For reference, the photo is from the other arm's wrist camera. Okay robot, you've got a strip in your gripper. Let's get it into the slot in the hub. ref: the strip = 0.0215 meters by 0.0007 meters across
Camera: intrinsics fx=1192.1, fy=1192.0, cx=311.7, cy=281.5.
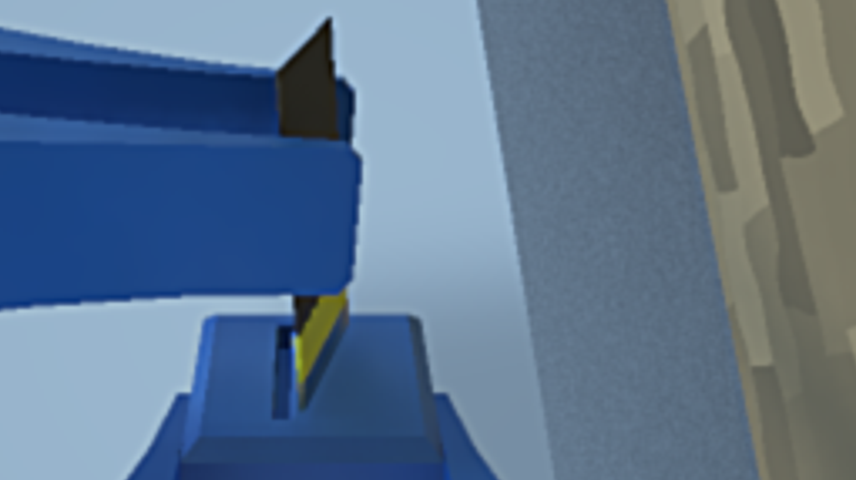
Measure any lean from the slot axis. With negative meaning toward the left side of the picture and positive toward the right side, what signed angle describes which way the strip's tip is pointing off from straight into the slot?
+3°

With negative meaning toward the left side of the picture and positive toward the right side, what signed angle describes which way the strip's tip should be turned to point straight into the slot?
-3°

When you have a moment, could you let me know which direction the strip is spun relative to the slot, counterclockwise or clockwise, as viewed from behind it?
Clockwise

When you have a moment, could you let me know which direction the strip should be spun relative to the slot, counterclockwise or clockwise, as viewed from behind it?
Counterclockwise

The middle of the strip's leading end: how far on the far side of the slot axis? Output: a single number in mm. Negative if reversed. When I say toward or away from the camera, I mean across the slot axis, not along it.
-1

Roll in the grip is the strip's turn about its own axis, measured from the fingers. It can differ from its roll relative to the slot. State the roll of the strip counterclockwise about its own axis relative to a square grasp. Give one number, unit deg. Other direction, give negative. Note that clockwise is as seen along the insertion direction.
-16

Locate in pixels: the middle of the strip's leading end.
(326,364)

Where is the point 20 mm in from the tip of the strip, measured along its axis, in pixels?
(316,219)

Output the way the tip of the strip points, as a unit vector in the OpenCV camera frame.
[0.06, 0.89, 0.46]

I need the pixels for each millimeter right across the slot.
7.9

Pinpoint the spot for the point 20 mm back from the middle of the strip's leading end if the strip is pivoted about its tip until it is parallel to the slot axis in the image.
(326,219)

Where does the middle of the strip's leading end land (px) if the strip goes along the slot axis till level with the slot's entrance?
(326,371)
